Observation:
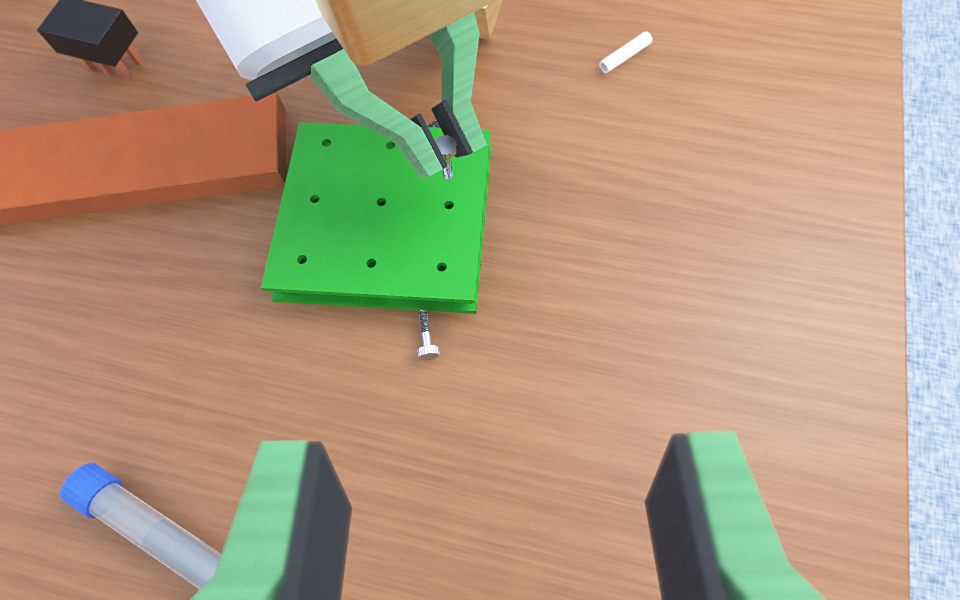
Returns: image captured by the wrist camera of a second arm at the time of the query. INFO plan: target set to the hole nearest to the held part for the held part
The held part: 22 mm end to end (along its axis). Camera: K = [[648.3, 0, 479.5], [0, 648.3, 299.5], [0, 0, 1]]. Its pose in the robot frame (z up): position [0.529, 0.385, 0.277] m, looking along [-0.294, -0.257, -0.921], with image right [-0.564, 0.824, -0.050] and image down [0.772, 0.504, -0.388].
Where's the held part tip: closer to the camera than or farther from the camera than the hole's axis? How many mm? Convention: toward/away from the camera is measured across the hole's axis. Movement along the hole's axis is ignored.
0.4 mm closer

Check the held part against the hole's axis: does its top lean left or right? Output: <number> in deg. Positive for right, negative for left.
2

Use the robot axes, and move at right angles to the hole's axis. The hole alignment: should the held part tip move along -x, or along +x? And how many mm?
0.9 mm +x

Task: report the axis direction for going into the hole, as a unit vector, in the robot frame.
[0.00, 0.00, -1.00]

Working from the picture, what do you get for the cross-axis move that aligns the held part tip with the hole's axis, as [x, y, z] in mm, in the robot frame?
[0.9, -1.6, 0.0]

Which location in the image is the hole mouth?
(449, 205)

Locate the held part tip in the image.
(447, 175)

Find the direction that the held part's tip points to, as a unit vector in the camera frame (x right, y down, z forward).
[0.01, 0.39, 0.92]

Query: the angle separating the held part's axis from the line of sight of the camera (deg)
34

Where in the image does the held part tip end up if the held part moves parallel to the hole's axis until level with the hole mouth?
(452, 205)

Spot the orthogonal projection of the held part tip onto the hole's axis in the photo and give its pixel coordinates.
(443, 175)

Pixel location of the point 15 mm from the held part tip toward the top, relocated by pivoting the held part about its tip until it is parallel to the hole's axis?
(444, 155)

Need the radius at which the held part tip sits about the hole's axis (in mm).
1.8
